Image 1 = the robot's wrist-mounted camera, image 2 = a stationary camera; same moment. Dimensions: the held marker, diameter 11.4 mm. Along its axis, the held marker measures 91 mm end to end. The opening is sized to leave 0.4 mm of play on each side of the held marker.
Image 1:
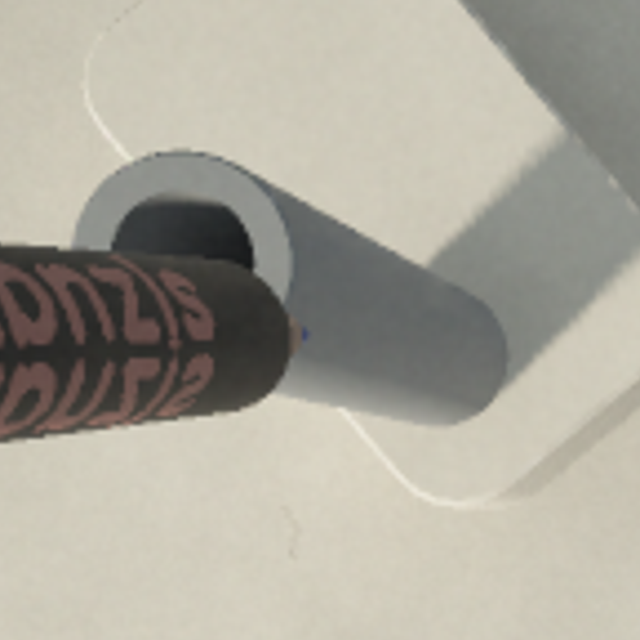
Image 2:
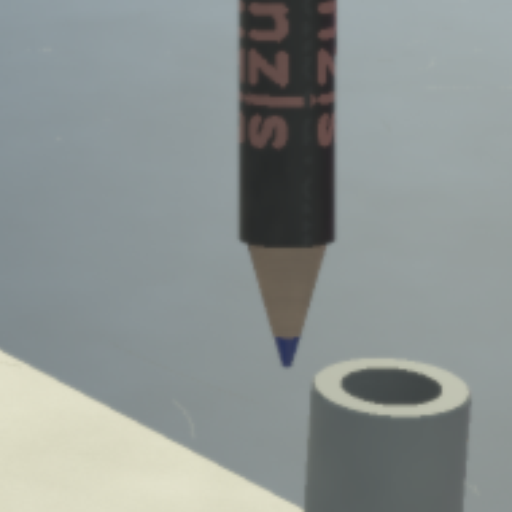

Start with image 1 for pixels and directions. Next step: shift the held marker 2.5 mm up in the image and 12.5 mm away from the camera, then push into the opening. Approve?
No. Tilt the held marker's tail end 8° up in the image, pivoting on its leading end. Then make that move, and guide it straight in.
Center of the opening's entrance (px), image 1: [182, 261]
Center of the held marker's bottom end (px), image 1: [302, 334]
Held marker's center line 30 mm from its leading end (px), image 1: [108, 339]
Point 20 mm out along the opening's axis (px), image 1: [56, 214]
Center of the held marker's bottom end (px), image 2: [286, 366]
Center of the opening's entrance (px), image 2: [391, 386]
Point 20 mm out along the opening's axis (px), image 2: [401, 228]
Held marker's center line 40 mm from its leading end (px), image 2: [287, 33]
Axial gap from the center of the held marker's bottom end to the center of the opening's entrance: 2.6 mm
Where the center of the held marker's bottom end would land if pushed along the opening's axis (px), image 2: [285, 386]
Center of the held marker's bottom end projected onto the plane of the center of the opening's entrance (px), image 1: [313, 337]
